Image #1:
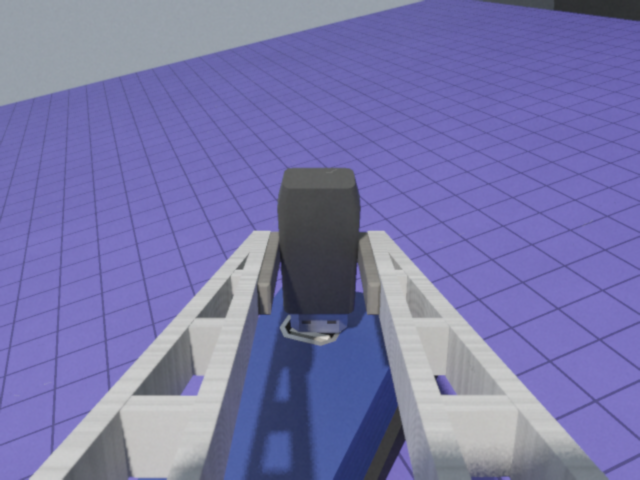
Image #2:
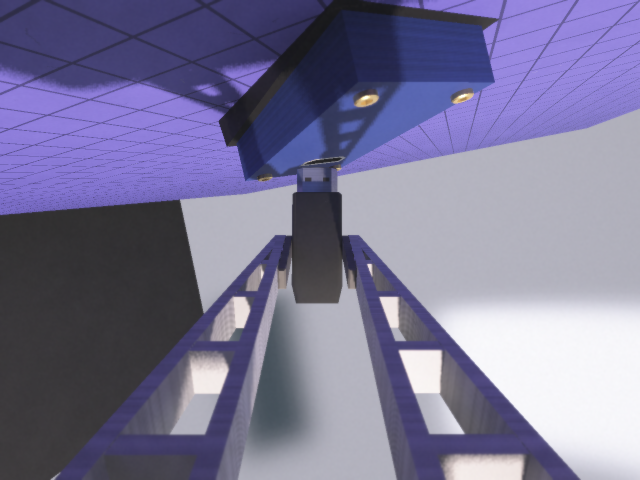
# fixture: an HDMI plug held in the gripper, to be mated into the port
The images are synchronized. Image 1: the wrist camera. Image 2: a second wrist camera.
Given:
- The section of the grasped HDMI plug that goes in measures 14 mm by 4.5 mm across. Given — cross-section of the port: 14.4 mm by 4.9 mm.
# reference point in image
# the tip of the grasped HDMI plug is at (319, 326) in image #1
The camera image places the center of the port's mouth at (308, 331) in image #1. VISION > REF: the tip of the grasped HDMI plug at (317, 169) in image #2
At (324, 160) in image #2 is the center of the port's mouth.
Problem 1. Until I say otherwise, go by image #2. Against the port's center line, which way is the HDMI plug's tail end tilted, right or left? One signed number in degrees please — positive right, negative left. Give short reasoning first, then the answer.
Tip at (317, 169)
30 mm back along its center line: (317, 255)
If it were straight, that would be at (336, 252)
The difference has a component of 19.2 px left
At about 2.91 px/mm, that's 19.2 / 2.91 = 6.6 mm
Its tail end leans asin(6.6 / 30) = 13° that way, so its tip points right
=> -13

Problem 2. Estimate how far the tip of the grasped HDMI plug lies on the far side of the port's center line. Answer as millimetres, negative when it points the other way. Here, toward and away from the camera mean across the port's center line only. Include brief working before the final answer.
Image #2: tip at (317, 169), port at (324, 160)
Image #1: tip at (319, 326), port at (308, 331)
Let g be the gap along the axis, d the offset away from image #2's camera, and s the offset to the right in image #2
s ≈ -3.2 mm
In image #2 it looks 2.2 mm out along the axis: 0.98 g + 0.21 d = 2.2
In image #1 it looks 0.3 mm out along the axis: 0.72 g + 0.68 d + 0.13 s = 0.3
Solving: g = 2.6 mm, d = -1.7 mm
=> -1.7

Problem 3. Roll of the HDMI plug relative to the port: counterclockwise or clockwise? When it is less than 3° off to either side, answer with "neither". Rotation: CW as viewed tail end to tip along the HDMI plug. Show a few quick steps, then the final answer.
Across its tip, its midline runs from (297, 169) to (337, 169)
Matched to the port, that would run from (298, 166) to (334, 171)
So it's rolled about 27° counterclockwise
=> Counterclockwise

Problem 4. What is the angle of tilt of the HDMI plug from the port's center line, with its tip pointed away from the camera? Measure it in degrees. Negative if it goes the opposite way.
7

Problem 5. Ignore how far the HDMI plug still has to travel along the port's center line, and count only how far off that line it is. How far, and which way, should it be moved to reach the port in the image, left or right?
3.2 mm right

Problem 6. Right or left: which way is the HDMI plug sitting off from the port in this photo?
left

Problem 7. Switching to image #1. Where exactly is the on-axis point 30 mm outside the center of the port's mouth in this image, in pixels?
(277, 239)

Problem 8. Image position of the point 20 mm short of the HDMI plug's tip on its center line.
(318, 270)

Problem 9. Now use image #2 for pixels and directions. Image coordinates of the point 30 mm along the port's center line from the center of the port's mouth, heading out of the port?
(344, 243)

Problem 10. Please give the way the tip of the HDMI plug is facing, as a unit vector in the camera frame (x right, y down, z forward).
[0.00, -0.99, 0.12]

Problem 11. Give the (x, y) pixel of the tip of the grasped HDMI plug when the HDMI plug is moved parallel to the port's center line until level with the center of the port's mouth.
(315, 162)

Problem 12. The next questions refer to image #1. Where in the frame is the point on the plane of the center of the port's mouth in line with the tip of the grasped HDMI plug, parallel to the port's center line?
(321, 333)

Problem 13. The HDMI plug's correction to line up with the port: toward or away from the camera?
Away
